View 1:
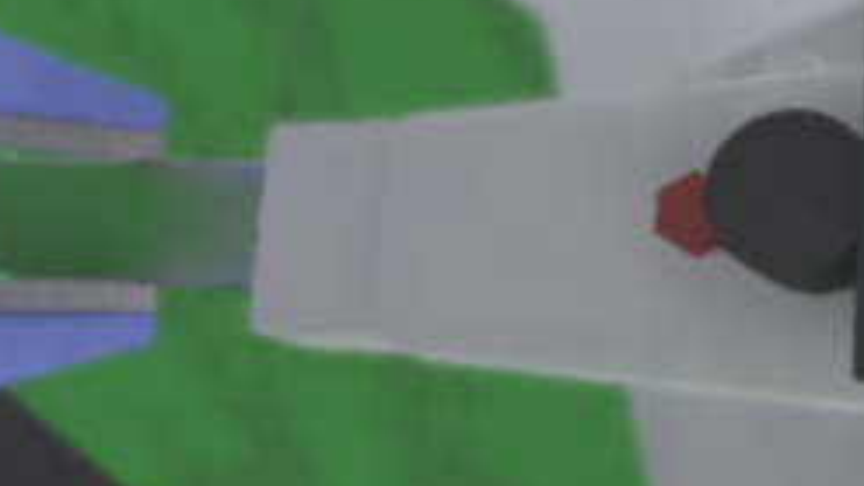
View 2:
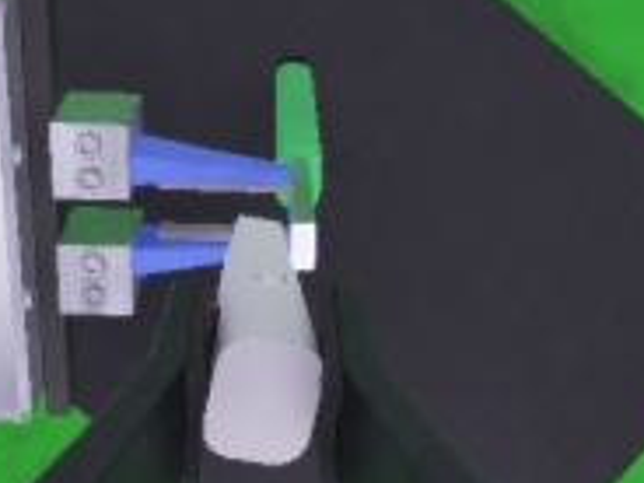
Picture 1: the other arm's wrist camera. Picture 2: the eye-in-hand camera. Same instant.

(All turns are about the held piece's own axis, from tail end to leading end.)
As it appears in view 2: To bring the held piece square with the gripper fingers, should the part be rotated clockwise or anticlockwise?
anticlockwise
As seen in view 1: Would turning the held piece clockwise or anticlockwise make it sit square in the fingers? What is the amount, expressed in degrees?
anticlockwise, 10°
